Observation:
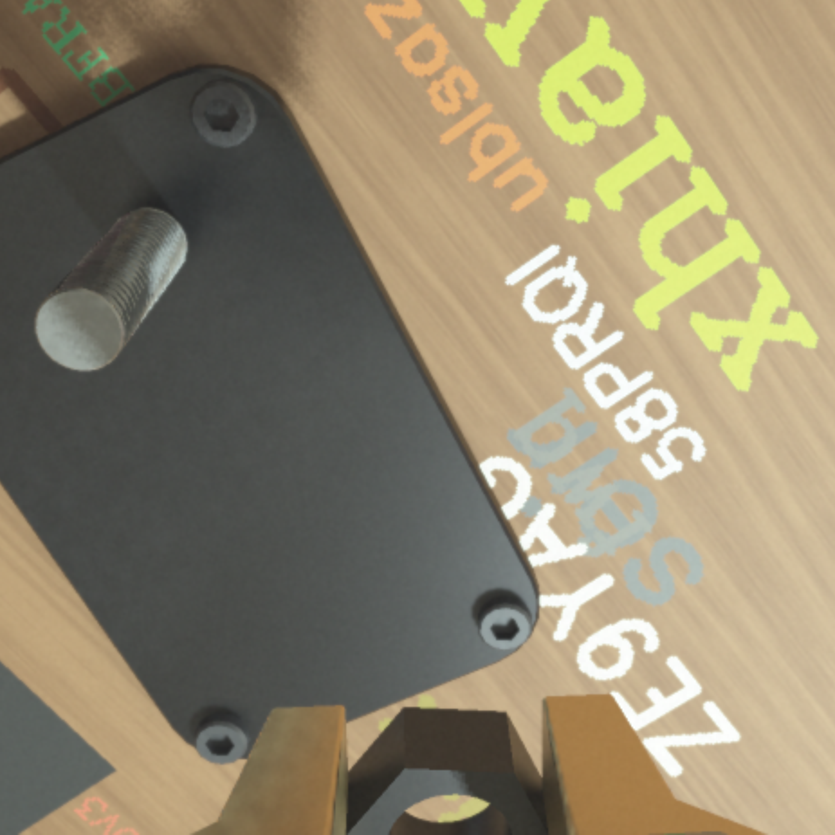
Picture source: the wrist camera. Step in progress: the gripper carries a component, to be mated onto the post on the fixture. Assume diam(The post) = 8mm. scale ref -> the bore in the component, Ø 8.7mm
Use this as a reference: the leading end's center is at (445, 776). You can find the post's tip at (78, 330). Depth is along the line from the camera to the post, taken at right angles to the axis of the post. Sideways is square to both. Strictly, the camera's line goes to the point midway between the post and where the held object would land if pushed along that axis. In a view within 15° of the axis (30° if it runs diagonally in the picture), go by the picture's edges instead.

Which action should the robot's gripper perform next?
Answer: Tilt the component's rear end 4° left, pivoting on its leading end. Move the component 38.5 mm left and 11.7 mm closer to the camera. Then slide it straight on.
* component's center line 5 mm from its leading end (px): (448, 825)
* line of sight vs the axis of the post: 26°
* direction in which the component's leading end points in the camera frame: [-0.09, -0.41, 0.91]
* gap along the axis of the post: 29.6 mm
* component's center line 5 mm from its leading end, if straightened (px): (444, 823)
